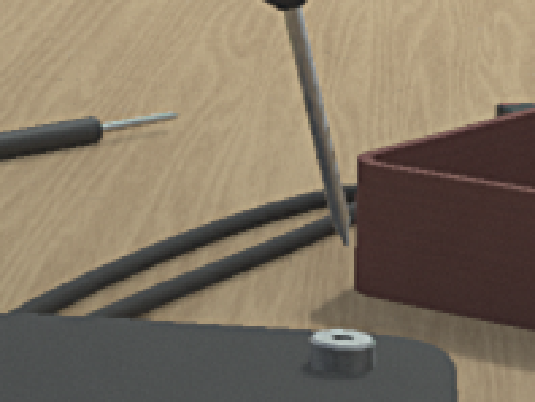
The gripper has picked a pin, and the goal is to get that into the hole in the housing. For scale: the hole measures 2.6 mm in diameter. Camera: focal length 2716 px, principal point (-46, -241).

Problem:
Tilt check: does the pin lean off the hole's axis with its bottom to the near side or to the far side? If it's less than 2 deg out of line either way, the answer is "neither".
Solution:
Far side

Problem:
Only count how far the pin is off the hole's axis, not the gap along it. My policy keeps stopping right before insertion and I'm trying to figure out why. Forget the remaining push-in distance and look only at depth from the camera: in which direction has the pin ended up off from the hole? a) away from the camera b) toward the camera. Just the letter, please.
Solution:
b

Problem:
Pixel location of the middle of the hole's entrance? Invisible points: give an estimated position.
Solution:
(342, 337)

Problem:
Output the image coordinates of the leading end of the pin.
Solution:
(346, 245)

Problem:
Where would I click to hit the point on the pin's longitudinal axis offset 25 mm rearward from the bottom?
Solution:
(299, 39)

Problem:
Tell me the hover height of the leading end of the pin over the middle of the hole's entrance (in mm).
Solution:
11 mm

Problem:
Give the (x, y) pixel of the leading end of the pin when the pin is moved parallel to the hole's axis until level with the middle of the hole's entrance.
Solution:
(344, 343)

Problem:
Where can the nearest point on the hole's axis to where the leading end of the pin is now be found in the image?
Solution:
(344, 240)
